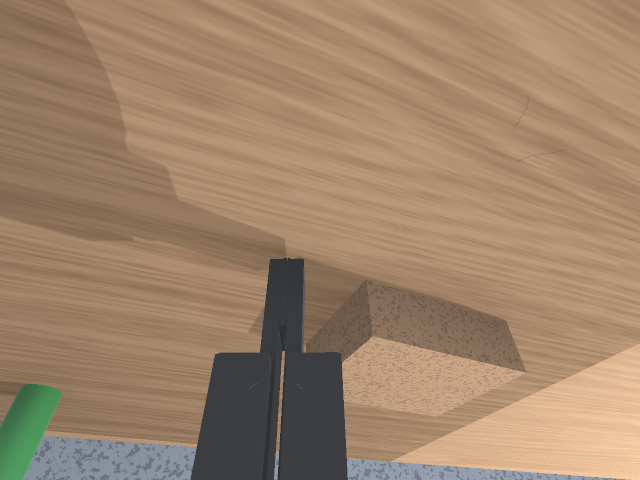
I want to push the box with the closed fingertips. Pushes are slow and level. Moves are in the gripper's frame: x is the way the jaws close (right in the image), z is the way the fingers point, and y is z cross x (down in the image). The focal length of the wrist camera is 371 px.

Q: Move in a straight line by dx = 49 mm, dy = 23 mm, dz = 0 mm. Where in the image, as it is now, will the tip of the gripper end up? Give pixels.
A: (408, 307)

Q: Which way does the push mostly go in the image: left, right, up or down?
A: right

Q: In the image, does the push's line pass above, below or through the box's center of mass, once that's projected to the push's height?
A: Above it

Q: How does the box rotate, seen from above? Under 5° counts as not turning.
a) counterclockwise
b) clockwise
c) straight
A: b

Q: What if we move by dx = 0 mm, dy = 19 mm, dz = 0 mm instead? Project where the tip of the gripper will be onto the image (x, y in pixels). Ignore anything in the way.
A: (290, 301)

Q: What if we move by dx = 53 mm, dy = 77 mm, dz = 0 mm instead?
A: (396, 363)

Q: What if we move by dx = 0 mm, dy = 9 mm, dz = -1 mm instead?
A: (289, 288)
